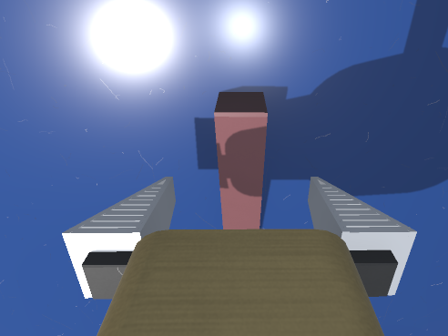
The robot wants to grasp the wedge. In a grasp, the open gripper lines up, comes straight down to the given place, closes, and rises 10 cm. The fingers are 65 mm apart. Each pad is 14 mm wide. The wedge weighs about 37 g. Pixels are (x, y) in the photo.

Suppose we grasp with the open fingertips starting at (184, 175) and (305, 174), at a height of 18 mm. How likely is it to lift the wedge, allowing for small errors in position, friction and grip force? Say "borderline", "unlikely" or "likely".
borderline
